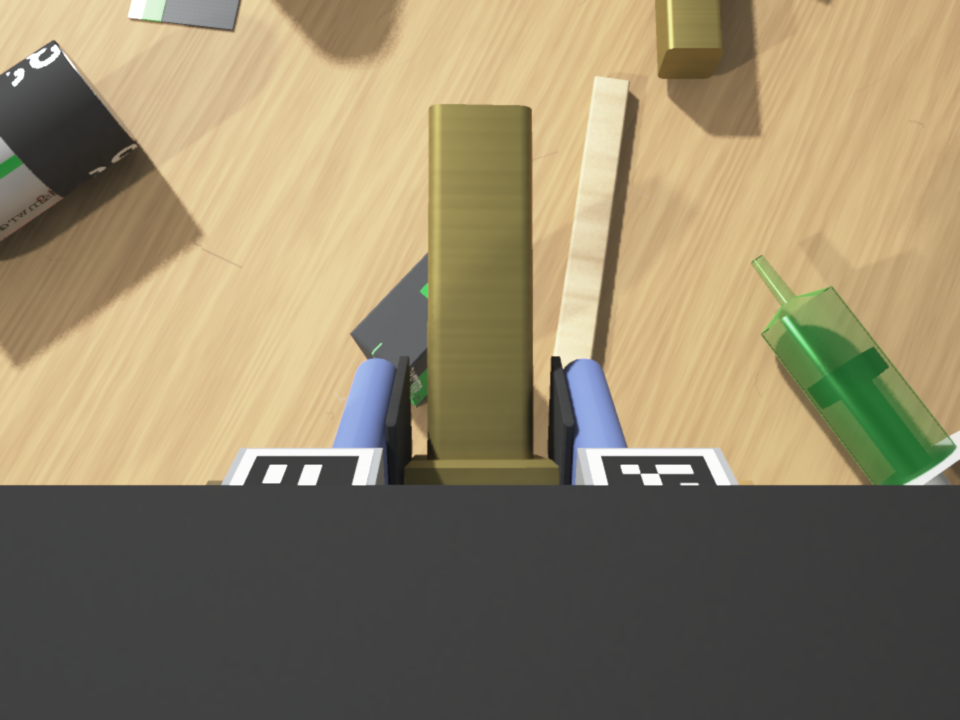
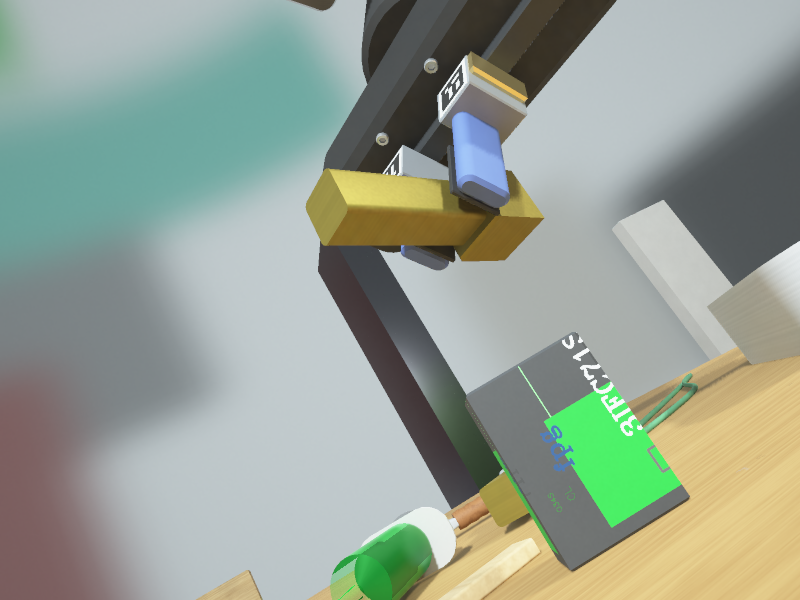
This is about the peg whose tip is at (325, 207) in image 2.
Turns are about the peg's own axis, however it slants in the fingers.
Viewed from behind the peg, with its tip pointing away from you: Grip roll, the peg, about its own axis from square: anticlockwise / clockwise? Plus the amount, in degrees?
clockwise, 3°
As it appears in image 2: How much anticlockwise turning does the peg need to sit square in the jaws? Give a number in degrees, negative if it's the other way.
-3
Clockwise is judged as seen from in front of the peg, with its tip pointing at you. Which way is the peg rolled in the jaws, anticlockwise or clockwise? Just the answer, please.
anticlockwise
